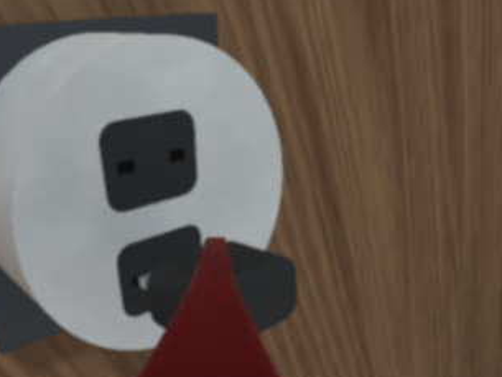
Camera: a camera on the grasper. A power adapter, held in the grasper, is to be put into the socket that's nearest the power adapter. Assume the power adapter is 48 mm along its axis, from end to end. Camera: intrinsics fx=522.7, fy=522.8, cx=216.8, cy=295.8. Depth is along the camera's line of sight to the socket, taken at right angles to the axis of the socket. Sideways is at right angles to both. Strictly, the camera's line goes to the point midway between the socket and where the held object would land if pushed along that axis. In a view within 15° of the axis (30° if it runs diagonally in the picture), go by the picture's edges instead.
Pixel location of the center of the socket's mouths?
(163, 270)
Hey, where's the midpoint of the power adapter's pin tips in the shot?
(170, 269)
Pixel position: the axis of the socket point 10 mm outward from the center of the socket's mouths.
(177, 279)
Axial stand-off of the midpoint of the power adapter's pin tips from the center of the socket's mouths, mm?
9.7 mm
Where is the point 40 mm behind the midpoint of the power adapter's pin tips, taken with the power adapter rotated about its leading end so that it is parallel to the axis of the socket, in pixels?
(237, 309)
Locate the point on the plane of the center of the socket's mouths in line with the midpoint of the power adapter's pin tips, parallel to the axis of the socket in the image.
(156, 261)
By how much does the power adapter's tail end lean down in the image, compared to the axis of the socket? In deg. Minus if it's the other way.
-4
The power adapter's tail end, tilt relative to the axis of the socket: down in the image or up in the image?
Up
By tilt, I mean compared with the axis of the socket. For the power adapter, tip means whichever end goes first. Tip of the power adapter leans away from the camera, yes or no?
Yes
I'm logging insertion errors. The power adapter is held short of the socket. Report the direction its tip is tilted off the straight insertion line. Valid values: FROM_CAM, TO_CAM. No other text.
FROM_CAM
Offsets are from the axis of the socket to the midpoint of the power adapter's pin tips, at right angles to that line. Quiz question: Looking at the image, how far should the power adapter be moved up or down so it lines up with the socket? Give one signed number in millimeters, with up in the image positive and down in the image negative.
-1.8 mm
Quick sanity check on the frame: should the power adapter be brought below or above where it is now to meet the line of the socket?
Below
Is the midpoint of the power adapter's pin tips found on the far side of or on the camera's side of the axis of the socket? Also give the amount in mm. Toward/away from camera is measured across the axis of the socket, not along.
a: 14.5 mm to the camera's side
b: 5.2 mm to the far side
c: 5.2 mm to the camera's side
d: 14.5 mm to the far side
c
